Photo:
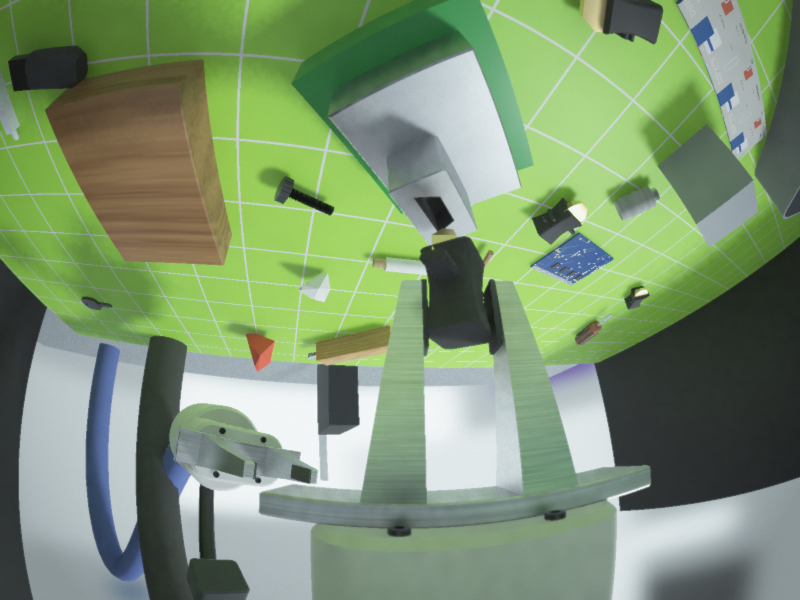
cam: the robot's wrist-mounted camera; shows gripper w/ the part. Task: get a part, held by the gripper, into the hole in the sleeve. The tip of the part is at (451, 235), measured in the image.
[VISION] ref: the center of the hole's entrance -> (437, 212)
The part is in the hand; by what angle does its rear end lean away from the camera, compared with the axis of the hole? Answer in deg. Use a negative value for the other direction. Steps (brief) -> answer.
If it were straight, the part would be seen about 52° from end-on
It's seen about 53° from end-on
Its rear end leans 53 - 52 = 1° further from the camera, so its tip points nearer to the camera
Final answer: 1

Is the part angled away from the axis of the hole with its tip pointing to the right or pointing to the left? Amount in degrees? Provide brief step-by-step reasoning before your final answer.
Tip at (451, 235)
30 mm back along its center line: (459, 319)
If it were straight, that would be at (467, 317)
The difference has a component of 8.6 px to the left
At about 3.5 px/mm, that's 8.6 / 3.5 = 2.5 mm
Its rear end leans asin(2.5 / 30) = 5° that way, so its tip points to the right
Final answer: Right, 5°

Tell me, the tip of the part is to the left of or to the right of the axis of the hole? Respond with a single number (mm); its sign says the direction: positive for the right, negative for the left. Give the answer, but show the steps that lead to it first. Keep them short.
Tip at (451, 235), hole at (437, 212)
Gap along the axis ≈ 6.0 mm
Pushed straight in, it lands at (448, 221)
Its miss has a component of 9.4 px to the right
Scale that way ≈ 2.97 px/mm
Offset = 9.4 / 2.97 = 3.2 mm
Final answer: 3.2

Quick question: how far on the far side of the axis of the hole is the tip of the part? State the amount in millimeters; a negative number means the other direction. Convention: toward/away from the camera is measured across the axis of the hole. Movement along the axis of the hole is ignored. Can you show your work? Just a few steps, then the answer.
Tip at (451, 235), hole at (437, 212)
Gap along the axis ≈ 6.0 mm
Pushed straight in, it lands at (448, 221)
Its miss has a component of 10.8 px further from the camera
Scale that way ≈ 1.95 px/mm
Offset = 10.8 / 1.95 = 5.5 mm
Final answer: 5.5

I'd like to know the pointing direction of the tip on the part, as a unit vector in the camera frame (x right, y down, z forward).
[0.00, -0.89, 0.46]

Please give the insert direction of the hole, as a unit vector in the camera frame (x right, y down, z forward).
[-0.08, -0.87, 0.48]

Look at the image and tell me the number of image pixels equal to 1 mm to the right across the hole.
3.0

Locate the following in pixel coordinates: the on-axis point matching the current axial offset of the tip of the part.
(439, 226)
